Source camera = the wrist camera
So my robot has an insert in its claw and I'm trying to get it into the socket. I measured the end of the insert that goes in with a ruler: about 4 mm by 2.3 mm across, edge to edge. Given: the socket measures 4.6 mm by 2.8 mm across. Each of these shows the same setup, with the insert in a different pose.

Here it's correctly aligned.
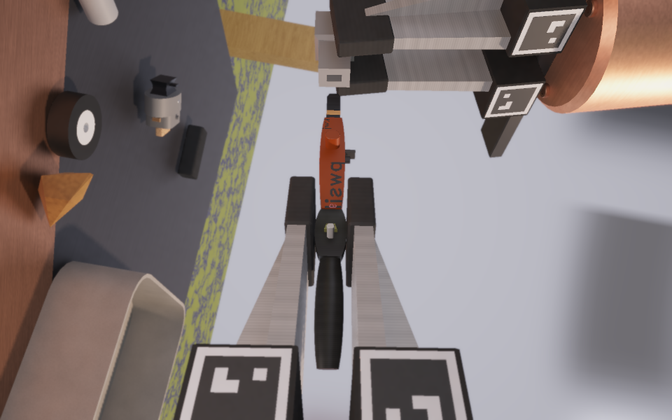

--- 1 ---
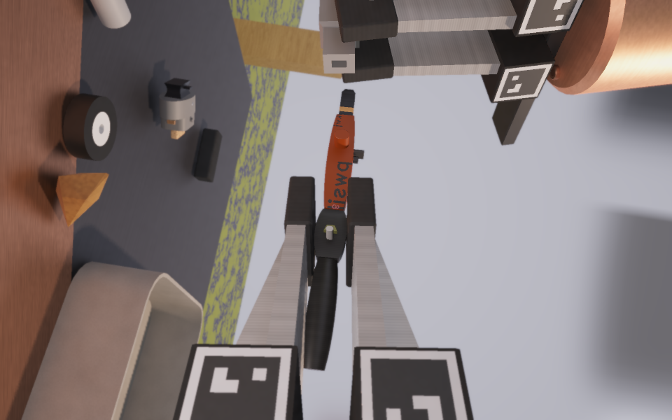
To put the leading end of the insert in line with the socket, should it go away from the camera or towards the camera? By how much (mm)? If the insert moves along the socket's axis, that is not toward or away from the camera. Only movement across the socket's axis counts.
Towards, 0.1 mm

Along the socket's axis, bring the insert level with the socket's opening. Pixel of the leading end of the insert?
(349, 64)

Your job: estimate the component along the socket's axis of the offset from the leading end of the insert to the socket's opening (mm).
10.6 mm
